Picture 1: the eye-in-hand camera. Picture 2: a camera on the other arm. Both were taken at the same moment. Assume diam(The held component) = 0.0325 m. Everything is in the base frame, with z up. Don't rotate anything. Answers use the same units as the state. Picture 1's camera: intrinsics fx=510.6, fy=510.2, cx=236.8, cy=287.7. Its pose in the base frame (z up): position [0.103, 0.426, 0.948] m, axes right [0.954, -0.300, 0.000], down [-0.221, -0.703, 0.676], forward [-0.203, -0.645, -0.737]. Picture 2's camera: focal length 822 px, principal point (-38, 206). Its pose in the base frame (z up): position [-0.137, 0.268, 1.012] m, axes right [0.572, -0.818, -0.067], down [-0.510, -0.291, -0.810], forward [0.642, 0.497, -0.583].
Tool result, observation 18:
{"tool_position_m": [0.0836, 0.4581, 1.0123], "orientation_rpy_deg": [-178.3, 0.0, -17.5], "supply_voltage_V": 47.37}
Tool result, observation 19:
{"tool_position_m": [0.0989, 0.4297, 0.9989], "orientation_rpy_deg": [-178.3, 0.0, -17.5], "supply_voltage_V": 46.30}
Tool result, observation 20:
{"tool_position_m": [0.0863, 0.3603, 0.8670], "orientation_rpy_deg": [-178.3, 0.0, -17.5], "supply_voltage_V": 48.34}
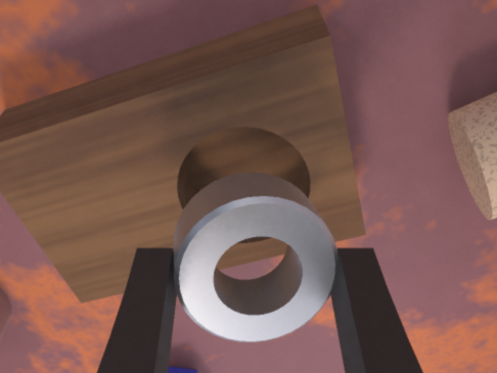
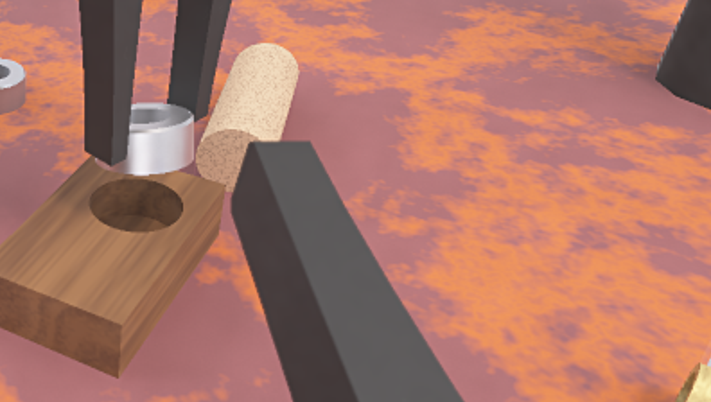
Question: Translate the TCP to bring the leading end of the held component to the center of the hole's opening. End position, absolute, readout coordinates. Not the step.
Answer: [0.0860, 0.3620, 0.8472]
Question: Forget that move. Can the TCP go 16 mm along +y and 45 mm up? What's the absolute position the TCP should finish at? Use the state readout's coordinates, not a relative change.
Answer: [0.0863, 0.3763, 0.9120]
